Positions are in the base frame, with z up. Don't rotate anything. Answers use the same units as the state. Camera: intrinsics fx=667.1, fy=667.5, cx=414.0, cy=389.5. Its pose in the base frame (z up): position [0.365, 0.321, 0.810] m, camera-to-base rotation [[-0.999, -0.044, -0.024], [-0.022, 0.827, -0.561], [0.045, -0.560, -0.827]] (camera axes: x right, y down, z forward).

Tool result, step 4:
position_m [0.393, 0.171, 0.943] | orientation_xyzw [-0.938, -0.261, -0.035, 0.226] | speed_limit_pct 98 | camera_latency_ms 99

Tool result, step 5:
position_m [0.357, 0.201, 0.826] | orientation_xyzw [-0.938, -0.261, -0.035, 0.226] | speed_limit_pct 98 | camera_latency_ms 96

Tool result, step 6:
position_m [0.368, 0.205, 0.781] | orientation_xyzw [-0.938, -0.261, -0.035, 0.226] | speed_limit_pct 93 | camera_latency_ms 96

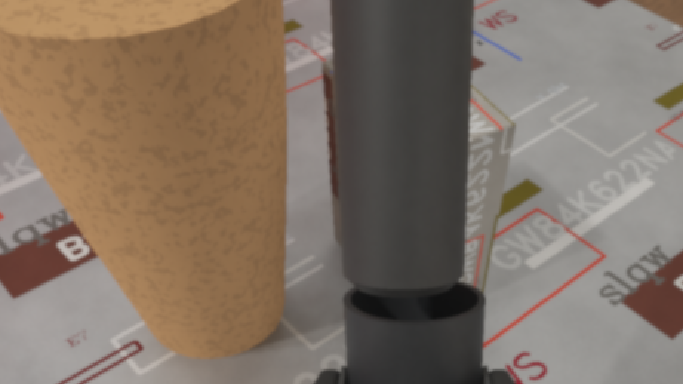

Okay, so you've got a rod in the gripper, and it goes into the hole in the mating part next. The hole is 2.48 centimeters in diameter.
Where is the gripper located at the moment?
[0.368, 0.205, 0.781]

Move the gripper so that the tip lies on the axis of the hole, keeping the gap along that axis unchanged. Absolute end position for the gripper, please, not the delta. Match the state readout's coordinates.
[0.366, 0.198, 0.777]

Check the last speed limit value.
93%
